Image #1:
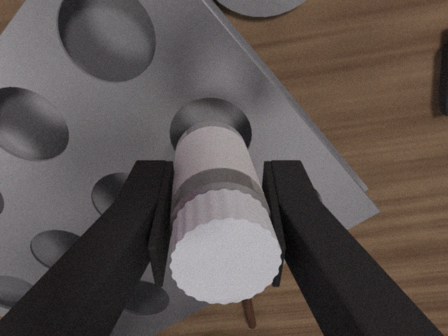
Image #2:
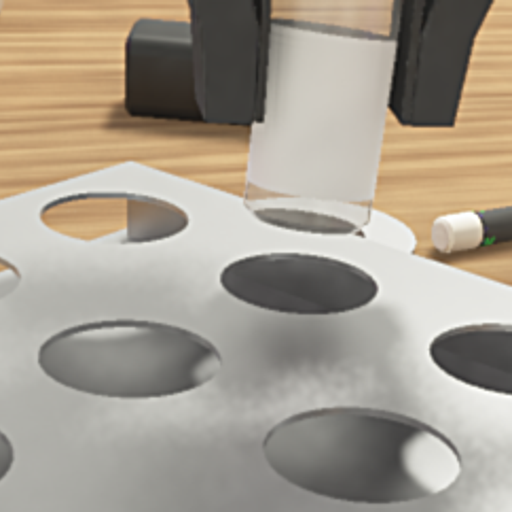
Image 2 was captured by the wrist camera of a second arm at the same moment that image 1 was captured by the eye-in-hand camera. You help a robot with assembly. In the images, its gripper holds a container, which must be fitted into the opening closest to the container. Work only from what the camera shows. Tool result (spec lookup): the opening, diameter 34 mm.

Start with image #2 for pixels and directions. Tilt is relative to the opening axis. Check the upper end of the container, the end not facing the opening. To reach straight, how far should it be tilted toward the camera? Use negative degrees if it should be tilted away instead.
8°
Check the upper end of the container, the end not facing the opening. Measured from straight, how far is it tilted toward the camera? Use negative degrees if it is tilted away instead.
-8°
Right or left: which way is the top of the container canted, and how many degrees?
Right, 3 degrees
